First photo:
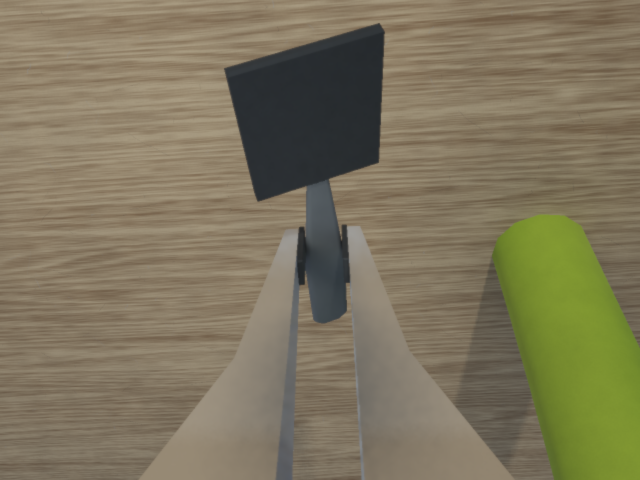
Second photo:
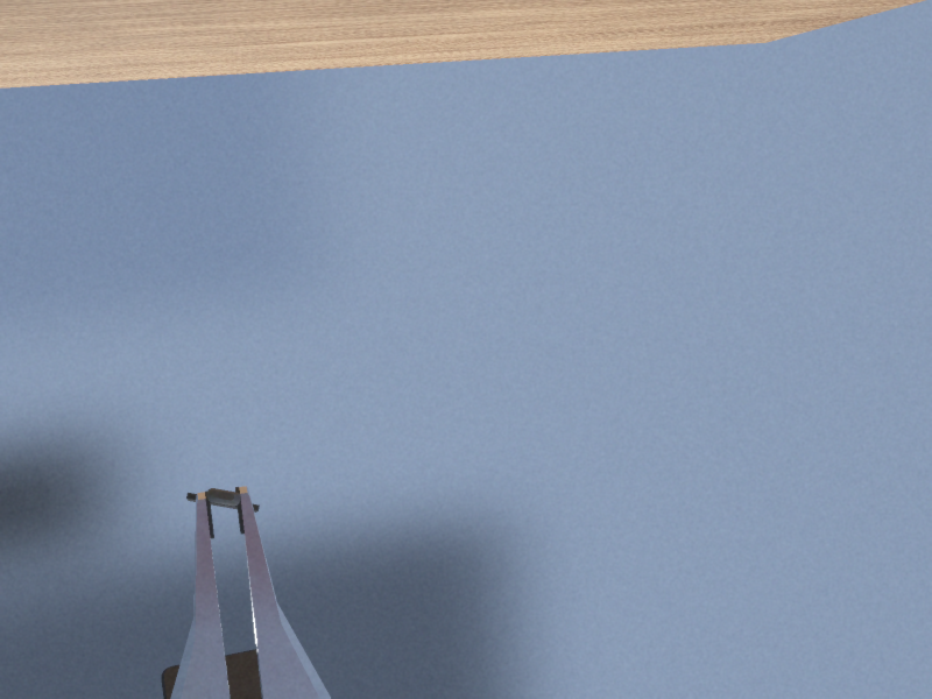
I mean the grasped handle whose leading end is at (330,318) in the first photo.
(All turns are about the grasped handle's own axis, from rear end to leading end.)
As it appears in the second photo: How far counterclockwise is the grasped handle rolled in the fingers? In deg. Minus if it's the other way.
-18
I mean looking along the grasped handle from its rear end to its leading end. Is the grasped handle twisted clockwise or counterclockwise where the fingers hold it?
Counterclockwise
